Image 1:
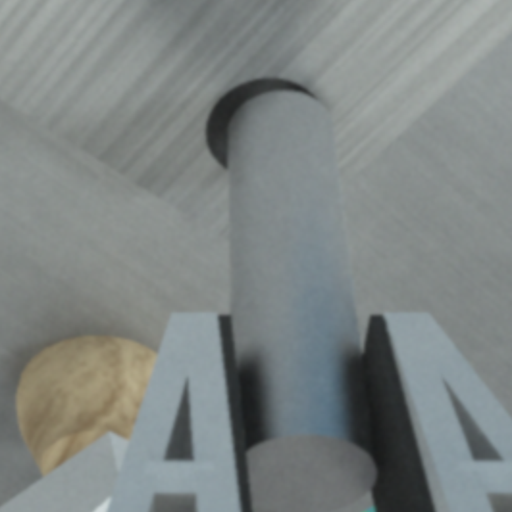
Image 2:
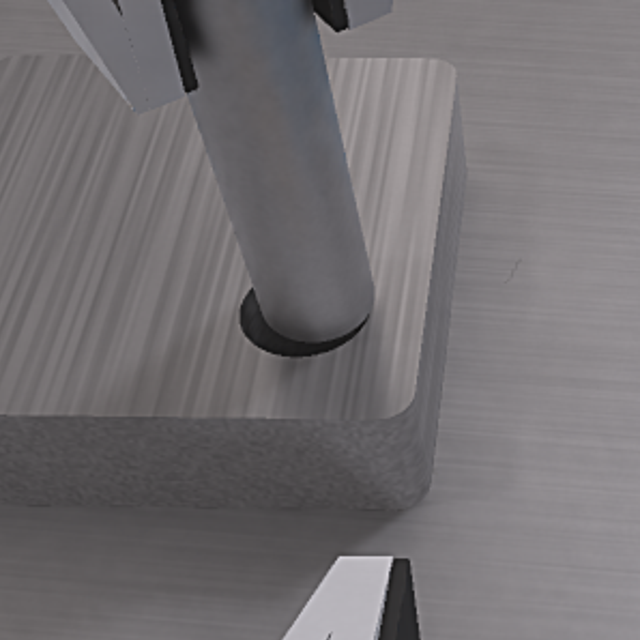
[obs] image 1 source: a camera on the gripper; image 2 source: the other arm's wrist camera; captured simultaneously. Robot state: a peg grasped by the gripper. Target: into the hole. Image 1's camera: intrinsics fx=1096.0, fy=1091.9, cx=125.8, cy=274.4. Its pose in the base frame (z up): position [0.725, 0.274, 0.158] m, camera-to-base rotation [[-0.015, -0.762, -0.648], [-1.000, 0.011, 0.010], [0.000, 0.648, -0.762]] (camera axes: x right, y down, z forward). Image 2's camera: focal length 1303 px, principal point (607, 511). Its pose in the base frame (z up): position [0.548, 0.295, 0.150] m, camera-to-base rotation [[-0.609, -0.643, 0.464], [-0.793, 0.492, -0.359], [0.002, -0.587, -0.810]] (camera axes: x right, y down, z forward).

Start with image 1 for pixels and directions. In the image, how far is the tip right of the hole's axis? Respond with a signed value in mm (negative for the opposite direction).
2
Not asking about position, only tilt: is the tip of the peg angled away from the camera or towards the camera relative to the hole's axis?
Towards
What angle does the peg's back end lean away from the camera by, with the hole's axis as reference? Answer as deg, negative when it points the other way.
4
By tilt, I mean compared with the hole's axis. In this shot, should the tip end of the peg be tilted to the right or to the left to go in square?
It should be tilted to the left.
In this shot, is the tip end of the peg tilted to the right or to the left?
It's tilted to the right.
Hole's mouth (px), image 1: (265, 130)
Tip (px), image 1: (280, 133)
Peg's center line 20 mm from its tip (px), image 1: (288, 247)
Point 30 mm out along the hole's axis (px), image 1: (293, 290)
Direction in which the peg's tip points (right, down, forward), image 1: [0.06, -0.72, 0.70]
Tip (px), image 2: (317, 296)
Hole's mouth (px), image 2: (305, 308)
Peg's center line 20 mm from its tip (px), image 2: (281, 167)
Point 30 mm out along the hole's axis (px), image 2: (246, 81)
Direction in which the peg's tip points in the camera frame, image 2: [-0.01, 0.50, 0.87]
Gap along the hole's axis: 1 mm
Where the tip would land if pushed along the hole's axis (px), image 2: (319, 302)
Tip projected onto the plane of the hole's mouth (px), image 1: (279, 129)
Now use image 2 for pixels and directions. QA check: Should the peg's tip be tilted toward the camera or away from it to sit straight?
The tip should be tilted 6° toward the camera.
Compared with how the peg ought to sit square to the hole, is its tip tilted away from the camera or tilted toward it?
Away from the camera
